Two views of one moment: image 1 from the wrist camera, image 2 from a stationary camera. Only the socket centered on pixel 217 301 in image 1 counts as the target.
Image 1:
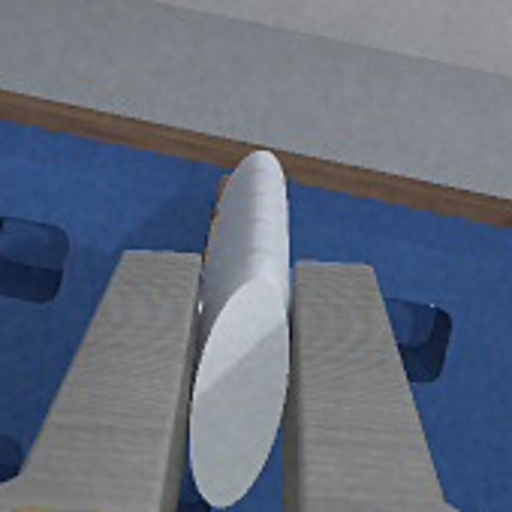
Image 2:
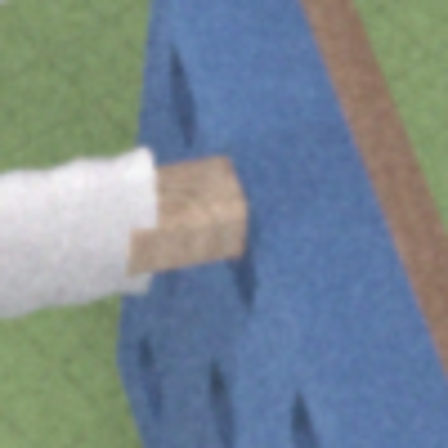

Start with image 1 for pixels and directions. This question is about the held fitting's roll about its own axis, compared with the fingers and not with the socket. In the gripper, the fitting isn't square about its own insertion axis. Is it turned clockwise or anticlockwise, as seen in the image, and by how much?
clockwise, 7°
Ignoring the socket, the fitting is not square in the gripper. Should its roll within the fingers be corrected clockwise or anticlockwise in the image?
Anticlockwise
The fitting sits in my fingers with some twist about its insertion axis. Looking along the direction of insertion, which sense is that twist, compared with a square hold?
Clockwise
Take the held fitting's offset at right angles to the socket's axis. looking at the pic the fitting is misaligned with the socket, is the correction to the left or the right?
to the left
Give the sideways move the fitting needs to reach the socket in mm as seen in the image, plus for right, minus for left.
-2.8 mm
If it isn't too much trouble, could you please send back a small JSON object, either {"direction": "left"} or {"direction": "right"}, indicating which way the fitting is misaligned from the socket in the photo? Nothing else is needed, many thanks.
{"direction": "right"}
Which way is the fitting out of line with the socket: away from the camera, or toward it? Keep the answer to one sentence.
It is out of line toward the camera.
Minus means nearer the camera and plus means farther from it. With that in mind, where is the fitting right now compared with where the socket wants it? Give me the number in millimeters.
-13.1 mm
